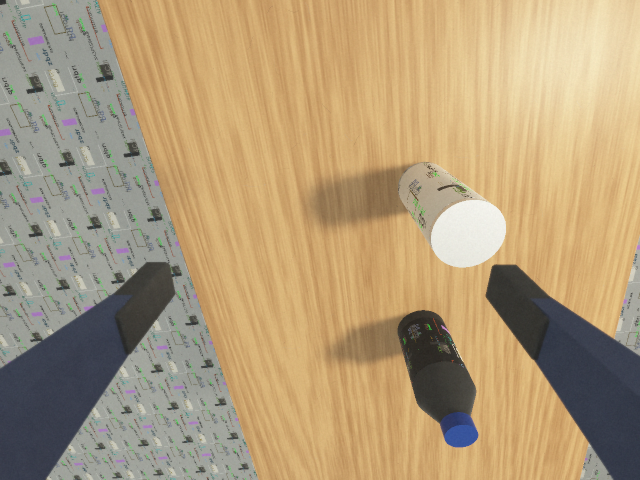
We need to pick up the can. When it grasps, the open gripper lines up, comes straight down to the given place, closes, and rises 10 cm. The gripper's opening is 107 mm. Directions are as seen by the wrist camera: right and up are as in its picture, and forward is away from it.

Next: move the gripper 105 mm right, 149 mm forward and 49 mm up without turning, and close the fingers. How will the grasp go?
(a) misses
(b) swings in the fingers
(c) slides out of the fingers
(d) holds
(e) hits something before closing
c

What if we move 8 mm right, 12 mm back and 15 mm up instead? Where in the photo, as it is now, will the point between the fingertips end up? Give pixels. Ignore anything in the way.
(356, 235)

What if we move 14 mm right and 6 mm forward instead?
(367, 277)

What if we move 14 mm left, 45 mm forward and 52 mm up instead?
(295, 158)

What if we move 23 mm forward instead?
(327, 273)

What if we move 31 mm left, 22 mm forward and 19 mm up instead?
(249, 226)

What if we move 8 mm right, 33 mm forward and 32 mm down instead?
(346, 345)

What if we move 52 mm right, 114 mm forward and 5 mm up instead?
(401, 252)

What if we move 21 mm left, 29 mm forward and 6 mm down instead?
(277, 285)
